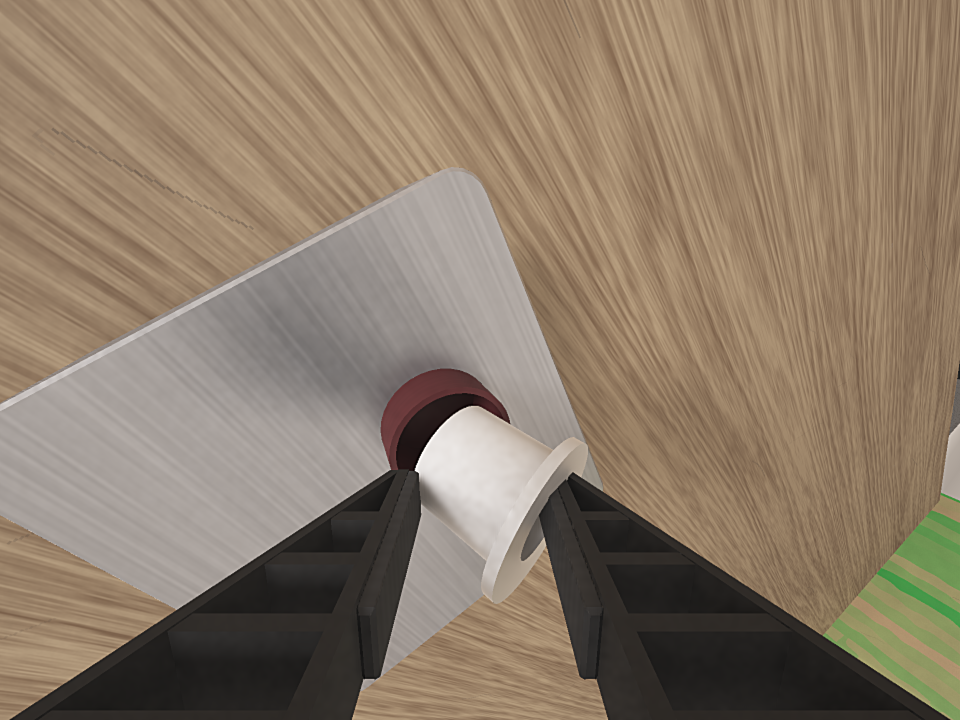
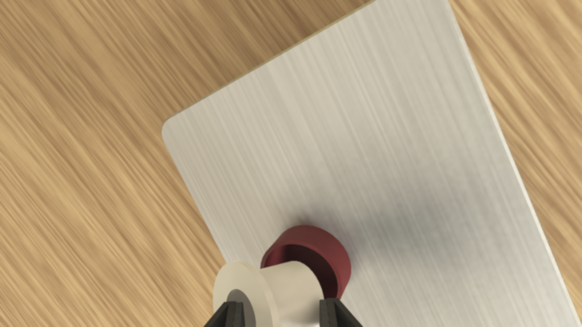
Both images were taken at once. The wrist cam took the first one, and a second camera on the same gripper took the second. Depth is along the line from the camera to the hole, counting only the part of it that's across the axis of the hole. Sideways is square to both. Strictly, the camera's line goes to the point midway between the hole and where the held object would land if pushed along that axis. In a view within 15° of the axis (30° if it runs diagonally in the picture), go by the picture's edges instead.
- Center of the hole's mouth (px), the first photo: (454, 446)
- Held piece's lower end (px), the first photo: (453, 454)
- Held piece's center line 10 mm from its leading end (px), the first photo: (494, 484)
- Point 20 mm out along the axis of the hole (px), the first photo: (495, 512)
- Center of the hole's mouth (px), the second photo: (299, 280)
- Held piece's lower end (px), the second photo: (299, 297)
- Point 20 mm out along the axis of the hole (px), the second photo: (272, 321)
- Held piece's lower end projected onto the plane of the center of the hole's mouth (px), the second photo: (305, 286)
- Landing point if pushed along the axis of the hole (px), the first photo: (445, 440)

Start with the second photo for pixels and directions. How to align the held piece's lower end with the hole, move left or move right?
Left

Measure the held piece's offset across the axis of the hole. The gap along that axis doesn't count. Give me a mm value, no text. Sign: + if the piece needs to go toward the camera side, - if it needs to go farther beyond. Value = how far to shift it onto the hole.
1

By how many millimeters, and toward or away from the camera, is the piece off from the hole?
1 mm away from the camera.

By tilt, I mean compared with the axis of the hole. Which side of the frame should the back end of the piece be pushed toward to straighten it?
Right

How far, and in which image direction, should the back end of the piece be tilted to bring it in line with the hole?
30° to the right

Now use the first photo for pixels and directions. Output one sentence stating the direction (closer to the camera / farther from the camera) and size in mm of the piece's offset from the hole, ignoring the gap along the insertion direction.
The piece is 3 mm closer to the camera.

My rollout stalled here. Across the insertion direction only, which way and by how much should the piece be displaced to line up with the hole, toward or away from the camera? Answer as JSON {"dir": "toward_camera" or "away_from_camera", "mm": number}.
{"dir": "away_from_camera", "mm": 3}

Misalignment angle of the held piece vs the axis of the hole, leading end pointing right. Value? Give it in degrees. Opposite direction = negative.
-20

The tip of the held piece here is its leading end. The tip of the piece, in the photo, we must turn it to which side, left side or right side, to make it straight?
right
